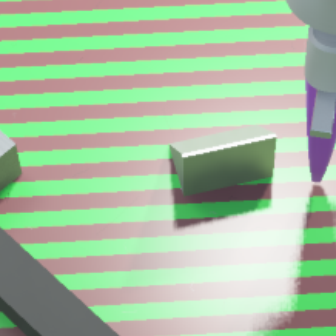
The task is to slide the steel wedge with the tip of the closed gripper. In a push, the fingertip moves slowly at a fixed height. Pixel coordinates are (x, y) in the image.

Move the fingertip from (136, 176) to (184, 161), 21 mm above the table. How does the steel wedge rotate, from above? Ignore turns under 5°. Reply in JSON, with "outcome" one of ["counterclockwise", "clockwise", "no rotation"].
{"outcome": "no rotation"}
